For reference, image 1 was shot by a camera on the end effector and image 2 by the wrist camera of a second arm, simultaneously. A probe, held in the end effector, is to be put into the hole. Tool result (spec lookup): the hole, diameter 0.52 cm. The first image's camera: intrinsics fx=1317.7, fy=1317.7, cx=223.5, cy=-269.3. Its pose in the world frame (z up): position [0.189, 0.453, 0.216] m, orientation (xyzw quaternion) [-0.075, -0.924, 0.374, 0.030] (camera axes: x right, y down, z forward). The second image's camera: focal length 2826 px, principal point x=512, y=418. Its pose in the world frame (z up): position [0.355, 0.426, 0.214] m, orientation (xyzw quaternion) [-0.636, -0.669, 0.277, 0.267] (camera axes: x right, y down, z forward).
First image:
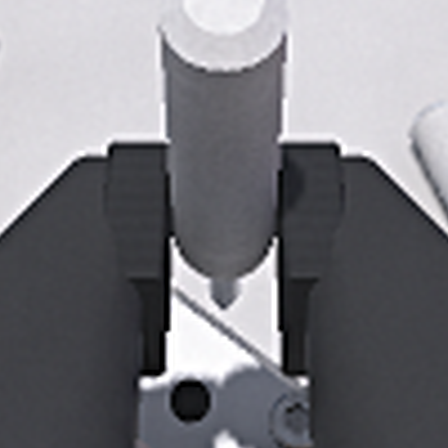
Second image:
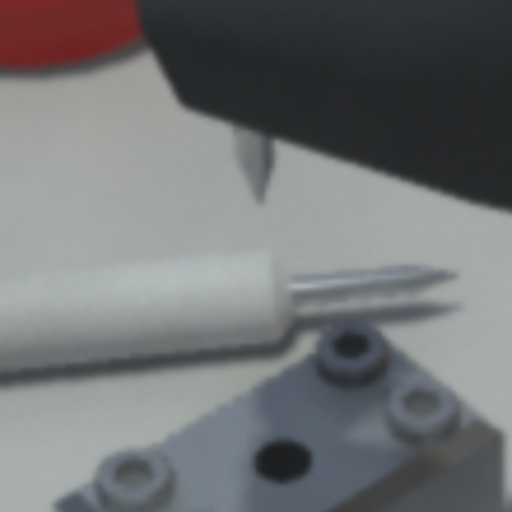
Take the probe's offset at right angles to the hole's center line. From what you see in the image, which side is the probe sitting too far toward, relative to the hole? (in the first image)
The right
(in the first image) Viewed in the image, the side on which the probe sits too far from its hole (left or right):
Right
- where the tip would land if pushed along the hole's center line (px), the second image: x=277, y=424
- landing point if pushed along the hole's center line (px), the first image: x=224, y=386
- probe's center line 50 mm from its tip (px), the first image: x=223, y=79
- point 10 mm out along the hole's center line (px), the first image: x=188, y=373
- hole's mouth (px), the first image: x=190, y=400
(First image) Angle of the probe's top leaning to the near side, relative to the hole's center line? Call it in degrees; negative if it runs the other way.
-1
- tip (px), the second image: x=260, y=202
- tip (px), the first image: x=224, y=309
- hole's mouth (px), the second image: x=282, y=461
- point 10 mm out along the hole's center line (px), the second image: x=276, y=378
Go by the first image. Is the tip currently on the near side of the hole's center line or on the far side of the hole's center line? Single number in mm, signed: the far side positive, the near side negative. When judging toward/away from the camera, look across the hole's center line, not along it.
1
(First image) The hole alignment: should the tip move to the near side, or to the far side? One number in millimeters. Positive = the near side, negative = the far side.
1
